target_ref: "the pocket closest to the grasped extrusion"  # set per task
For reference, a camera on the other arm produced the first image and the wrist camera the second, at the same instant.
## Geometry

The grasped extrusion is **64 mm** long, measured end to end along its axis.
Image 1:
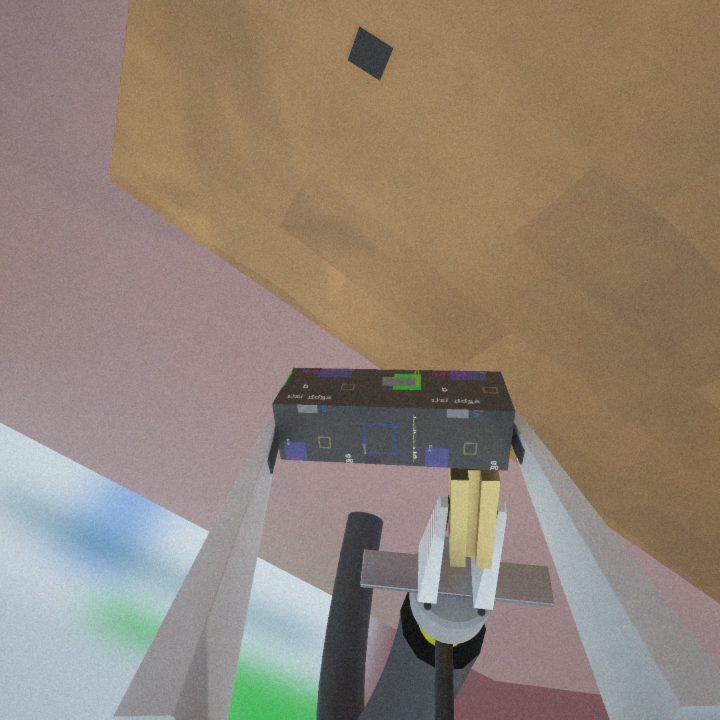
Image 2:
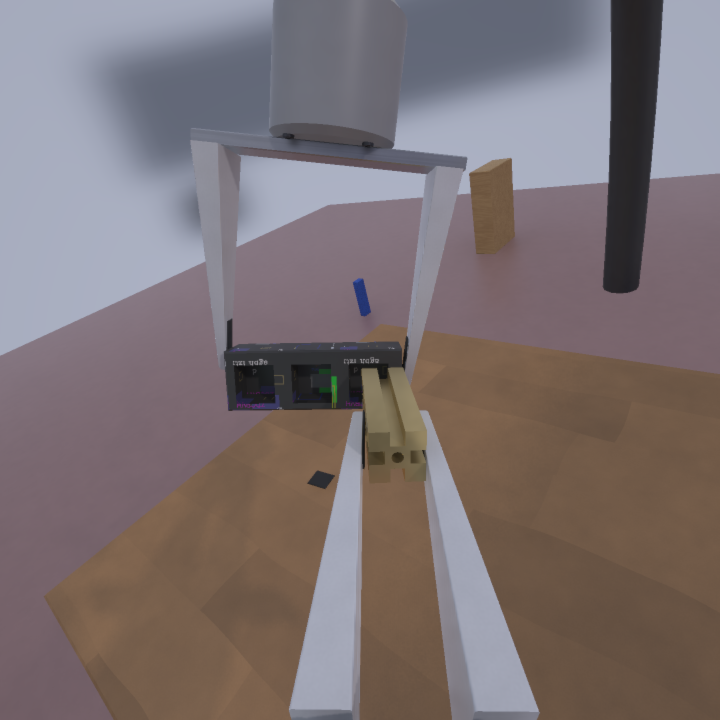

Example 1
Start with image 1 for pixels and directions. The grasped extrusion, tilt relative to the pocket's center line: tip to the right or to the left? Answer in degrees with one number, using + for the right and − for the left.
-2

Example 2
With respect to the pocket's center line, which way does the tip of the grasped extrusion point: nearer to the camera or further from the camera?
nearer
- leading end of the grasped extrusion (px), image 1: (473, 462)
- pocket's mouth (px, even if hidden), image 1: (458, 443)
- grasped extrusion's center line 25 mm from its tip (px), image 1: (471, 499)
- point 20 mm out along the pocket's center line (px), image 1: (456, 479)
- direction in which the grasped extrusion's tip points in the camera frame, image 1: [-0.11, -0.83, -0.54]
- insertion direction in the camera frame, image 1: [-0.04, -0.90, -0.43]
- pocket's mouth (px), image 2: (368, 383)
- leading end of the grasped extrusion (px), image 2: (382, 387)
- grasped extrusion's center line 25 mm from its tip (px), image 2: (387, 409)
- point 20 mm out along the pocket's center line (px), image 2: (368, 393)
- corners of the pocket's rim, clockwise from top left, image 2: (348, 363), (388, 363), (388, 402), (349, 402)
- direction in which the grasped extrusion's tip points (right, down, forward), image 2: [-0.03, -0.32, 0.95]
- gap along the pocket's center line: 10 mm
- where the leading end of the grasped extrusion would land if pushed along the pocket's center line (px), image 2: (381, 382)
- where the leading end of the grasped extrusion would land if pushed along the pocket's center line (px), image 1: (474, 444)
